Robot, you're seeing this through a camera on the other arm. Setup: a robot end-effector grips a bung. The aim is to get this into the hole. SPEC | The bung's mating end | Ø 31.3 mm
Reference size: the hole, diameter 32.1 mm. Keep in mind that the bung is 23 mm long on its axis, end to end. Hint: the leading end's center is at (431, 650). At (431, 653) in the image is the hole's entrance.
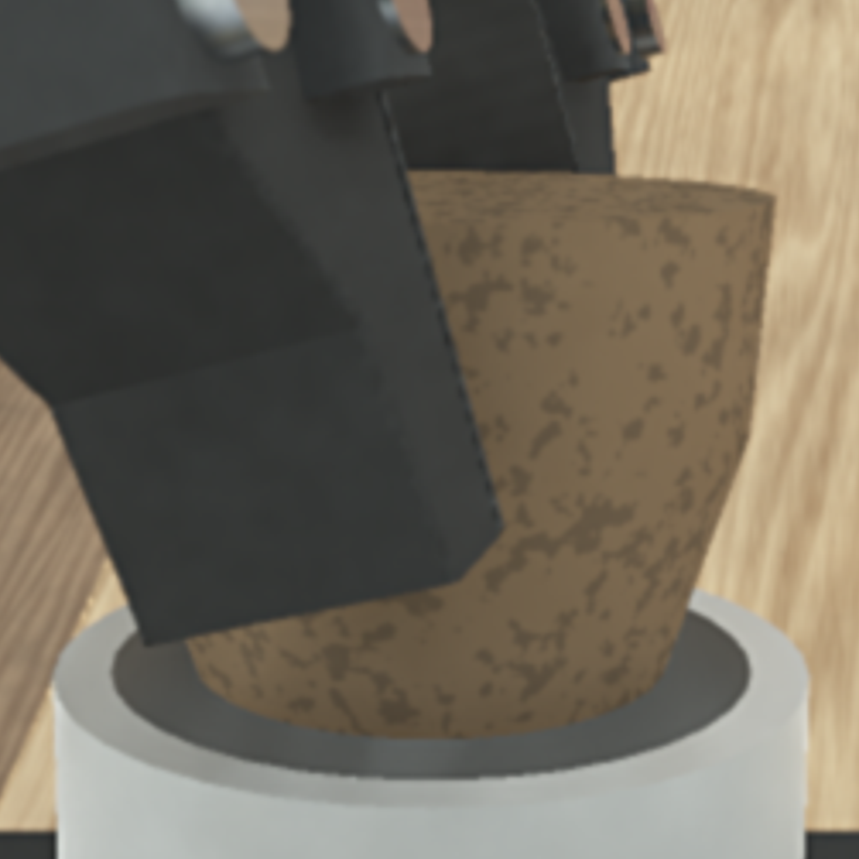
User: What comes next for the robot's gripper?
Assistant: It's lined up and straight, so guide it straight in.
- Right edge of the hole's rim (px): (746, 653)
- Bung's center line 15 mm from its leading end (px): (431, 359)
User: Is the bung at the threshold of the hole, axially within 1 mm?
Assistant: Yes
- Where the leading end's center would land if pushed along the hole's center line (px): (431, 653)
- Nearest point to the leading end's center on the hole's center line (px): (431, 650)
